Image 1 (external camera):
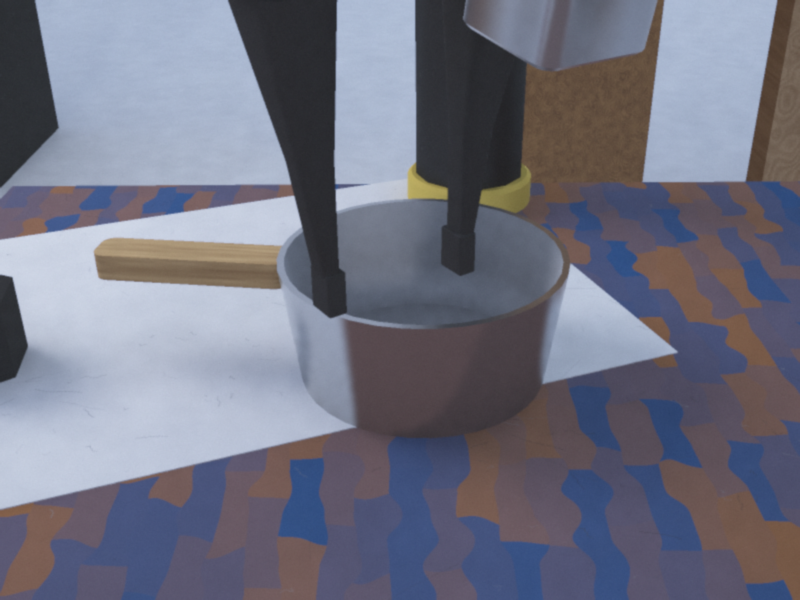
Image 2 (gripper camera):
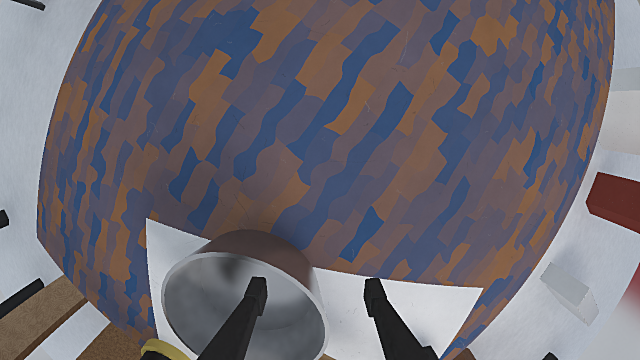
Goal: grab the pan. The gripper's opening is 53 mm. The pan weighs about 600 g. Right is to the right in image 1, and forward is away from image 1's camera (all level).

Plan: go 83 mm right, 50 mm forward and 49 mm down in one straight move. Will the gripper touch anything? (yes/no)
yes
